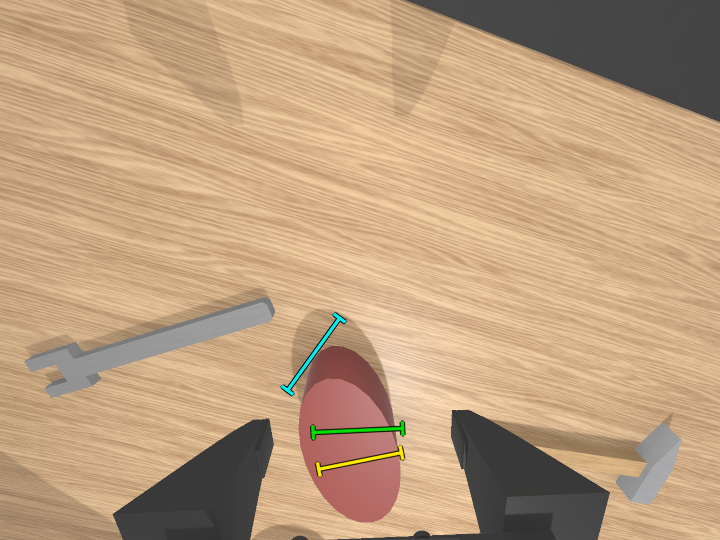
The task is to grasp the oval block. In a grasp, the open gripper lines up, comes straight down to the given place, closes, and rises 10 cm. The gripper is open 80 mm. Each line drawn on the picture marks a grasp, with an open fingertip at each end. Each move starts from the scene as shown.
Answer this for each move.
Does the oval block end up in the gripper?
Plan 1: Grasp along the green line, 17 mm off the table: No.
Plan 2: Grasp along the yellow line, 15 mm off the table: Yes.
